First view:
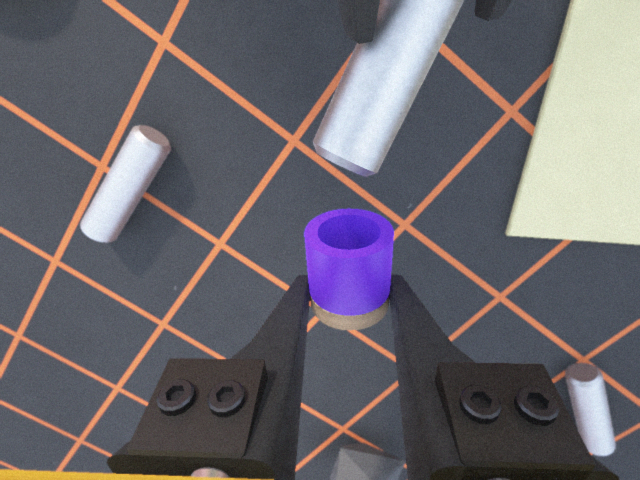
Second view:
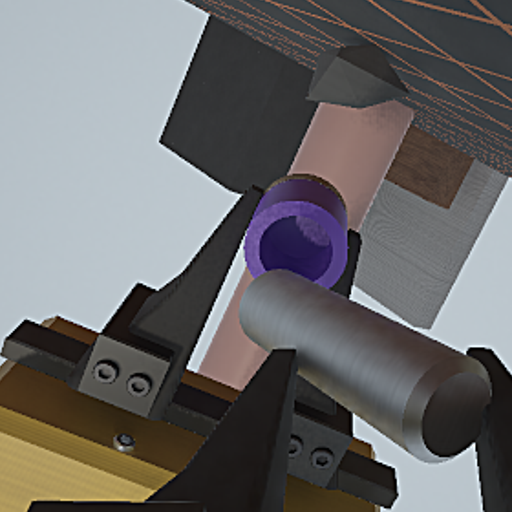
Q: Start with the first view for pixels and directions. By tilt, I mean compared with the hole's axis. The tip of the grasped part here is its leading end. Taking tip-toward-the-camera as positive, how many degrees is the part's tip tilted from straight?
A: 20 degrees

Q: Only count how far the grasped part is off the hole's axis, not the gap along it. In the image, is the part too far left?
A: Yes

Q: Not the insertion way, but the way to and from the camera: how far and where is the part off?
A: 4.7 mm too close to the camera

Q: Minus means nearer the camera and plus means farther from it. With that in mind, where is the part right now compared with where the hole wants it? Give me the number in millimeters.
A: -4.7 mm

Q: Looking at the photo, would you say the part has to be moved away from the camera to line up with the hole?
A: Yes

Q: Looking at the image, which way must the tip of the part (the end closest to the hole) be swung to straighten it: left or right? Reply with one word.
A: right

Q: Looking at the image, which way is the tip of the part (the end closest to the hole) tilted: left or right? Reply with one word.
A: left
